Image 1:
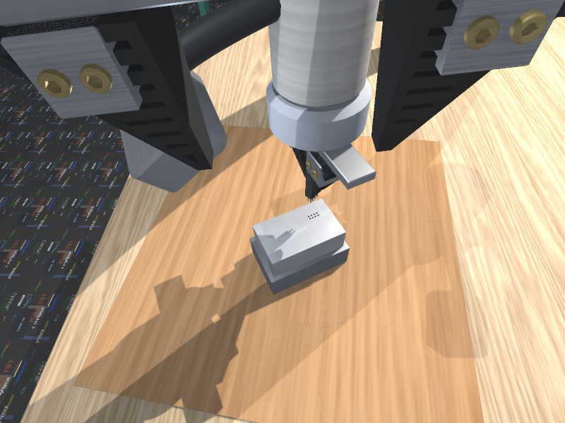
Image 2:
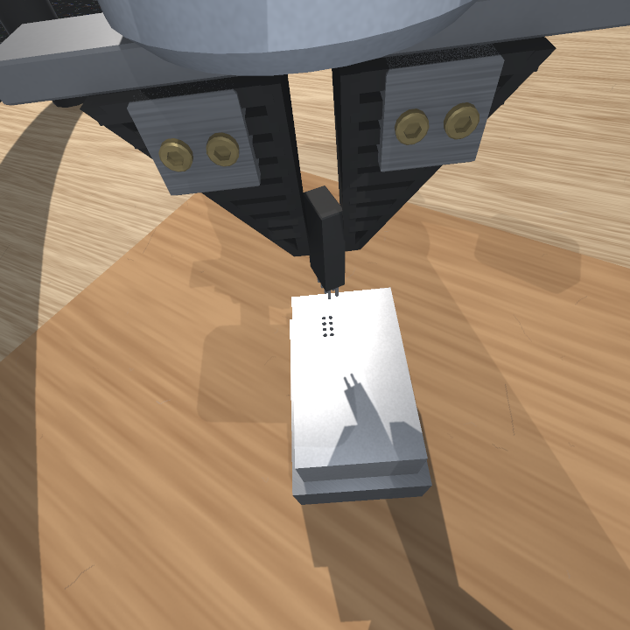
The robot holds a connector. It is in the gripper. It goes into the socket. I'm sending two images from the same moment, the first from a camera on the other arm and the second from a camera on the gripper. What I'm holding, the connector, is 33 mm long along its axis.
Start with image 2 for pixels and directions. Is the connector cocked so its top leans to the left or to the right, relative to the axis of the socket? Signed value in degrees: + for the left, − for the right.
-2

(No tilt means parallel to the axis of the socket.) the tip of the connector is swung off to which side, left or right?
left

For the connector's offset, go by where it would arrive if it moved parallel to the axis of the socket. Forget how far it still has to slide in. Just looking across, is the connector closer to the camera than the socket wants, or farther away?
closer

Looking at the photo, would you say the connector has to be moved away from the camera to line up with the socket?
Yes

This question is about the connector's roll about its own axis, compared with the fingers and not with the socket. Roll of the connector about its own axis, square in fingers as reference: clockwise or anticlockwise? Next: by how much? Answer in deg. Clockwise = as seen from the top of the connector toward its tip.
21° anticlockwise

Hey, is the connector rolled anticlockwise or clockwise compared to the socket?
anticlockwise

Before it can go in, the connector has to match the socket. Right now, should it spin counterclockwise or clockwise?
clockwise
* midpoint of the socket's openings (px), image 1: [313, 215]
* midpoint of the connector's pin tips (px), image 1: [312, 198]
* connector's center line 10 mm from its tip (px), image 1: [313, 190]
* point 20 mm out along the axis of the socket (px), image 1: [314, 200]
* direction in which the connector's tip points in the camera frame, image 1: [0.03, 0.57, 0.82]
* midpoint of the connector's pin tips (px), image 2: [327, 288]
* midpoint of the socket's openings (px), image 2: [327, 326]
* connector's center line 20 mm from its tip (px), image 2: [325, 241]
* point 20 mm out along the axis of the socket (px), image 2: [323, 293]
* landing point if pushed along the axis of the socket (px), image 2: [332, 331]
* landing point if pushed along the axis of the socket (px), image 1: [311, 218]
